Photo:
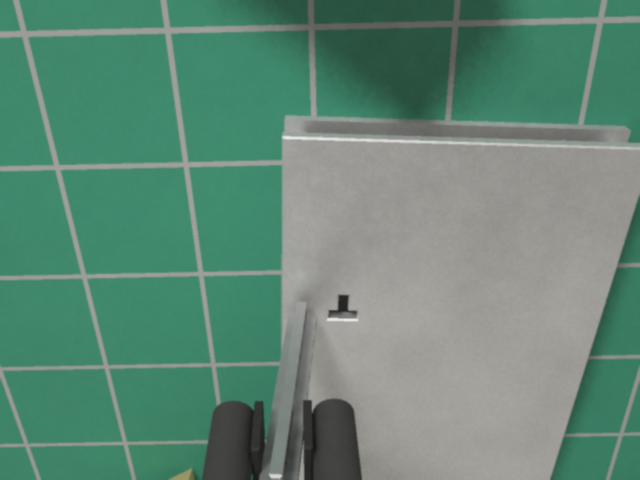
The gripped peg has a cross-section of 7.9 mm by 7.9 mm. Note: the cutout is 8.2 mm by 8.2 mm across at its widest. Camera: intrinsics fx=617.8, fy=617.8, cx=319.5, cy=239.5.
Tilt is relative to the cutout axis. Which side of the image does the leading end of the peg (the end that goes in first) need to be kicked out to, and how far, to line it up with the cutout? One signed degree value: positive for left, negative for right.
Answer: 4°

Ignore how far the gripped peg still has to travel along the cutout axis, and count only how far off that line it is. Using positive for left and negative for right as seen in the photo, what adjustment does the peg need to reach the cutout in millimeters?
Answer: -11.5 mm

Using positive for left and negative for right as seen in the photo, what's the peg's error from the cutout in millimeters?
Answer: +11.5 mm

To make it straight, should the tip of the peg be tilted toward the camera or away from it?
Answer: The tip should be tilted 3° away from the camera.
